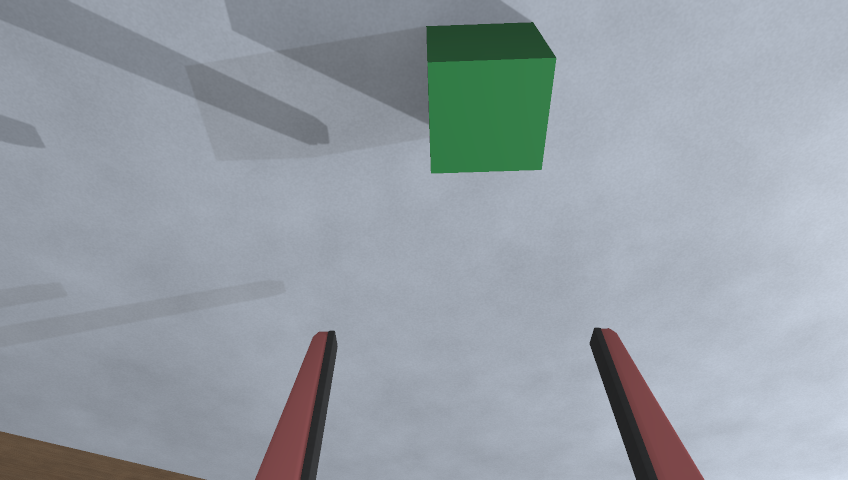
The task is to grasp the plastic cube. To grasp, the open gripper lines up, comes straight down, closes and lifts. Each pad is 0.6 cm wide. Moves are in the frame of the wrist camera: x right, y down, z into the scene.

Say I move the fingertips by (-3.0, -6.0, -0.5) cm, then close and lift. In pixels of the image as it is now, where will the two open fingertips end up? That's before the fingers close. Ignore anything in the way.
(208, 95) and (474, 92)

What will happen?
A finger hits the plastic cube on the way in.

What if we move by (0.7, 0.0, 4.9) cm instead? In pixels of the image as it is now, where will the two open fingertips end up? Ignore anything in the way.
(382, 310) and (565, 308)

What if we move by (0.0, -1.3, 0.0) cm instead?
(336, 285) and (591, 282)

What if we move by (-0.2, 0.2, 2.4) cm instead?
(343, 328) and (557, 326)

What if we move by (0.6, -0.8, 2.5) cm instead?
(370, 294) and (583, 292)

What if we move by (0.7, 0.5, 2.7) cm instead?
(375, 335) and (585, 333)

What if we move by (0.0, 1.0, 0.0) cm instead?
(336, 378) and (591, 375)
